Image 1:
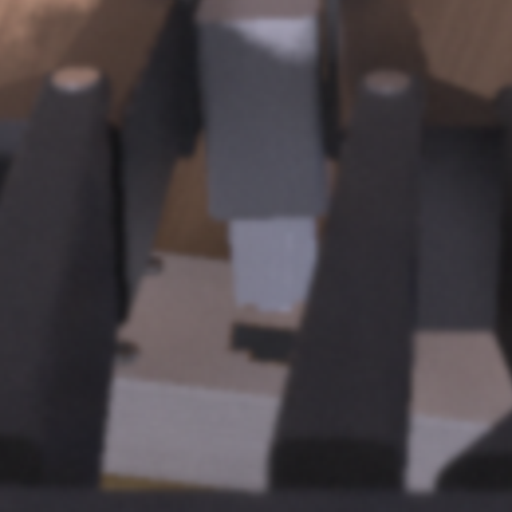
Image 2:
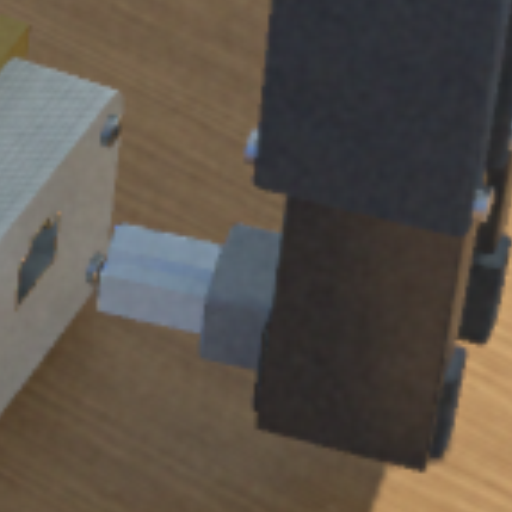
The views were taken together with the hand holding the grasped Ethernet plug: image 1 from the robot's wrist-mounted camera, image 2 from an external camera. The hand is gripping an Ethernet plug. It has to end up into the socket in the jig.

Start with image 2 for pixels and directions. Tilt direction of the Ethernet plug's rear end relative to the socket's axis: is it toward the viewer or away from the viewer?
away
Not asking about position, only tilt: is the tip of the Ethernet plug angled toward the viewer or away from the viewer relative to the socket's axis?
toward
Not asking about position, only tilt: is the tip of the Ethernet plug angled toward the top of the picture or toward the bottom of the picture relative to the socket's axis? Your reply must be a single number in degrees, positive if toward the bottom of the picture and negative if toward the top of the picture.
7
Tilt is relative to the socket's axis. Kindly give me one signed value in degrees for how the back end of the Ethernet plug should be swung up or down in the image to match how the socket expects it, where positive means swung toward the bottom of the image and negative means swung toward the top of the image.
+7°
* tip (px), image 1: [276, 292]
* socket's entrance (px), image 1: [272, 340]
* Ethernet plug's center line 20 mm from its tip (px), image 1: [268, 169]
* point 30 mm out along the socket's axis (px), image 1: [298, 164]
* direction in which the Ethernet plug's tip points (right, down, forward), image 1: [0.04, 0.95, 0.30]
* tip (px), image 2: [108, 266]
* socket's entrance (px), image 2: [37, 262]
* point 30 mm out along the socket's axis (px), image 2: [236, 331]
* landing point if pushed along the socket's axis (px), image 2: [40, 242]
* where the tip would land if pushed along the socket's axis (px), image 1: [268, 352]
